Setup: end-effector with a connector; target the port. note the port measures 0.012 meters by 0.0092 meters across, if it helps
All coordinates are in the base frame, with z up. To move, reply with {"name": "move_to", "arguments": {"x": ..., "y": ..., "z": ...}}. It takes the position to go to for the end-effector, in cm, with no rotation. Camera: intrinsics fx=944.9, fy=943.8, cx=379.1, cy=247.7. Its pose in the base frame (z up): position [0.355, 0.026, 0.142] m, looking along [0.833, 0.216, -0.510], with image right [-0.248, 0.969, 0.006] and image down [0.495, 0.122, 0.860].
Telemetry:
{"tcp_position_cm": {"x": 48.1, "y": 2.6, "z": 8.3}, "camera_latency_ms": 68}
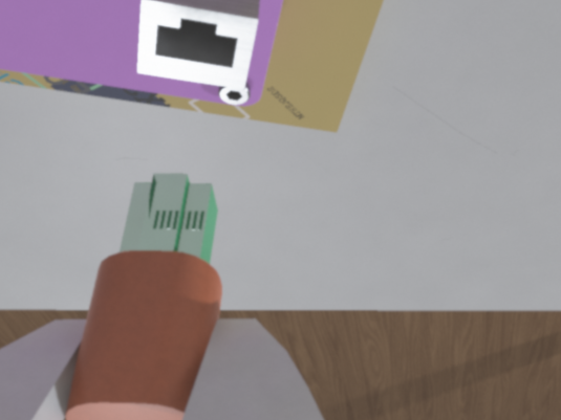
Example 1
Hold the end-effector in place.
{"name": "move_to", "arguments": {"x": 48.1, "y": 2.6, "z": 8.3}}
